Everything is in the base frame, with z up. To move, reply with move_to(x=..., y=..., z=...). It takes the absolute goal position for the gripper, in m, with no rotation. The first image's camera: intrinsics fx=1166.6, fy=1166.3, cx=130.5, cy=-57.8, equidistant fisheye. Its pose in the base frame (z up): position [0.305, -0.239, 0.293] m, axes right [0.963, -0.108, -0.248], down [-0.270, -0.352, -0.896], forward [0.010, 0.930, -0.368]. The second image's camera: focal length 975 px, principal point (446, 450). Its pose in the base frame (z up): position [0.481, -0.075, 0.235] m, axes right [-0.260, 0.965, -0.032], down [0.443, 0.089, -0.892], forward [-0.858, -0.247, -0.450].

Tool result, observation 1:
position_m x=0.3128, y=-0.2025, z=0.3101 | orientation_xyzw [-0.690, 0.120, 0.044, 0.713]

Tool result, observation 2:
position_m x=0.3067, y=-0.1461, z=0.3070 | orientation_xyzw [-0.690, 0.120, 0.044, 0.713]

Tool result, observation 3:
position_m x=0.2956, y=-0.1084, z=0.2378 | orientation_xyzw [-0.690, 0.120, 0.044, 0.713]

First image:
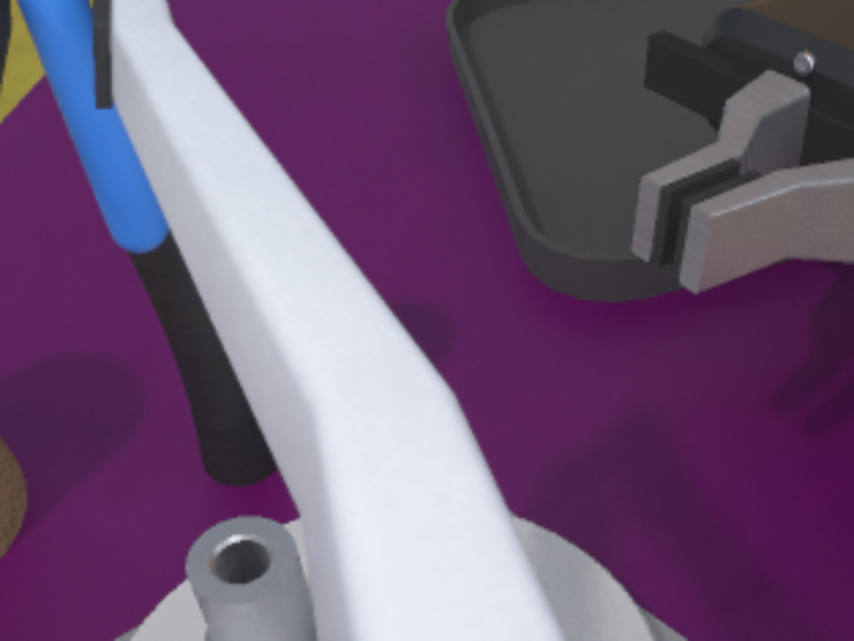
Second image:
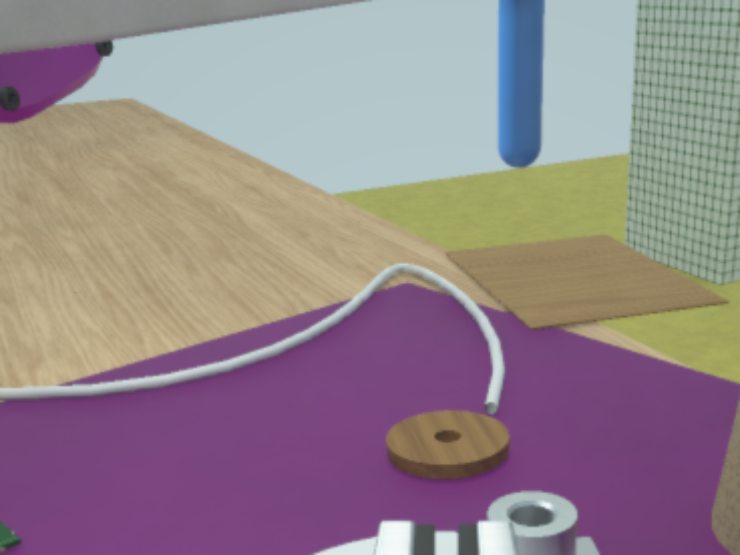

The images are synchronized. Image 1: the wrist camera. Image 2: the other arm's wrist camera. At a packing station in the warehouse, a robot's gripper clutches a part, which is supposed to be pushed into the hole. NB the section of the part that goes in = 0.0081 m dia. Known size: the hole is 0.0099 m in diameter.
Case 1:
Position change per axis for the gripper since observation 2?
x=-0.0111, y=0.0377, z=-0.0692
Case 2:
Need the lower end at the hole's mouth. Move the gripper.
move_to(x=0.2941, y=-0.1056, z=0.1625)
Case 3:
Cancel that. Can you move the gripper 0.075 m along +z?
move_to(x=0.2956, y=-0.1084, z=0.3128)
